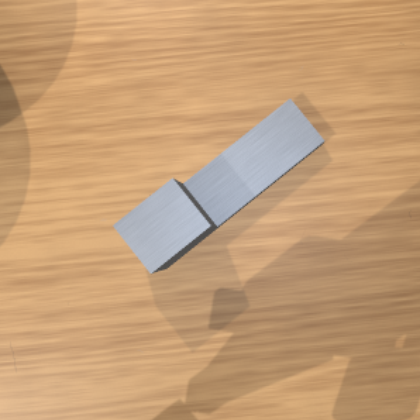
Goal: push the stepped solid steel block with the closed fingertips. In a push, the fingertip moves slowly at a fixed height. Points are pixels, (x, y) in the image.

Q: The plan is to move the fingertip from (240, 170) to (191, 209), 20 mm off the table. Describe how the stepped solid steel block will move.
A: It slides along with almost no turn.
